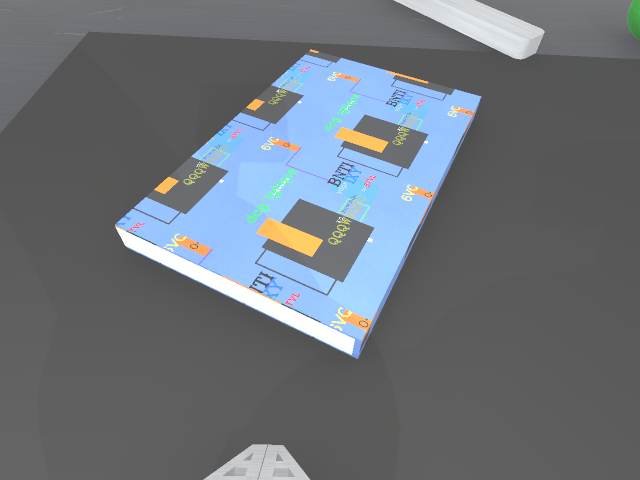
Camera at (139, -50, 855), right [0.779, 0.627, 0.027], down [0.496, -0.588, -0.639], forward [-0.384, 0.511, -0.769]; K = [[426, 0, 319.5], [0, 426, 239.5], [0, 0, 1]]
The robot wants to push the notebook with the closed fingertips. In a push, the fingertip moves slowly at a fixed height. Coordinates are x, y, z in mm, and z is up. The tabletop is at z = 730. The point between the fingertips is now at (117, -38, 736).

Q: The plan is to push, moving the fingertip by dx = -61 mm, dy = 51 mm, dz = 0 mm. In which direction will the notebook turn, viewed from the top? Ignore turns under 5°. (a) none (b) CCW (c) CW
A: c
